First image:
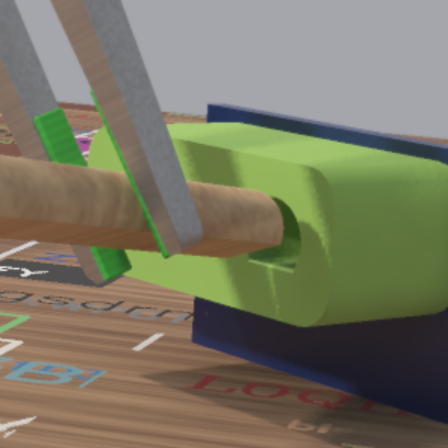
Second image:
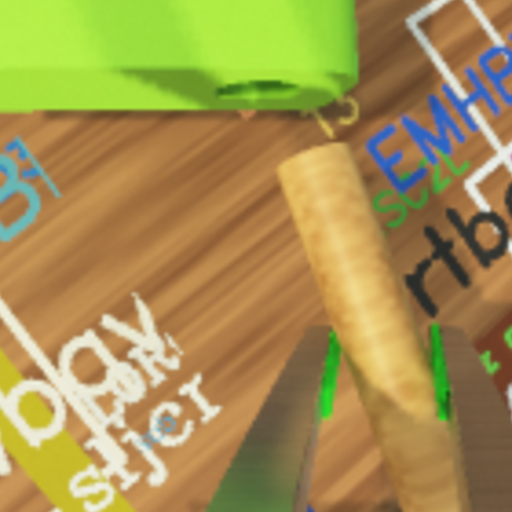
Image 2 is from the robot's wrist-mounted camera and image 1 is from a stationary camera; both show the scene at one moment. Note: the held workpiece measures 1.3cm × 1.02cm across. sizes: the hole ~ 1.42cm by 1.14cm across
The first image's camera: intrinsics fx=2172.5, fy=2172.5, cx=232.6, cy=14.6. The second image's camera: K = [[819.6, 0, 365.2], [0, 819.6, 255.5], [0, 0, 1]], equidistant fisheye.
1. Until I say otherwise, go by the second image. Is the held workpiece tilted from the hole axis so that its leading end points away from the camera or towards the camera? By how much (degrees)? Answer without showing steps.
4° away
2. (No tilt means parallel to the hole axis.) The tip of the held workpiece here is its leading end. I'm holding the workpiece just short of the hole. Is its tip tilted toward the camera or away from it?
Away from the camera.
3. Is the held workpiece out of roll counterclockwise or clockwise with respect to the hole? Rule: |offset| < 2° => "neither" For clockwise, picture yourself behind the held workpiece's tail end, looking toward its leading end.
counterclockwise
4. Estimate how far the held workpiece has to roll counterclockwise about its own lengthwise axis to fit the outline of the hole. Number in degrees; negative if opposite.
-22
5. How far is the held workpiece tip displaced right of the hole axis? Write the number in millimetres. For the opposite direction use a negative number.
8.7
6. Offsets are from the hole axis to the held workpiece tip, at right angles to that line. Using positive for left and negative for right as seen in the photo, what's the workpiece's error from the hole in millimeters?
-8.7 mm
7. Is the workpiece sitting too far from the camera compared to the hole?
No
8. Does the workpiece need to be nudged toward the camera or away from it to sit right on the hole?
Away from it
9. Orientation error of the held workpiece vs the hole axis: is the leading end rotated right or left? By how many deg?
17° left
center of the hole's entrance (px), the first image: (271, 239)
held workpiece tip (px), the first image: (249, 229)
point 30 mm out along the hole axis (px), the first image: (132, 249)
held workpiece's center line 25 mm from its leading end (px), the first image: (162, 219)
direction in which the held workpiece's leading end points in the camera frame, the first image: [0.55, 0.14, 0.83]
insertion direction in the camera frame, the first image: [0.76, 0.02, 0.65]
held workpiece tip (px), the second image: (312, 158)
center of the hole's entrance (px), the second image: (258, 91)
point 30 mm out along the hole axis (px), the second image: (265, 269)
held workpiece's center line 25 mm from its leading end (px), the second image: (365, 299)
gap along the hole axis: 12.1 mm
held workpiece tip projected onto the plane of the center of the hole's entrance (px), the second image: (309, 87)
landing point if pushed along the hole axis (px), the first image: (304, 226)
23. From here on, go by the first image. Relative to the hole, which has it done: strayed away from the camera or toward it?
toward
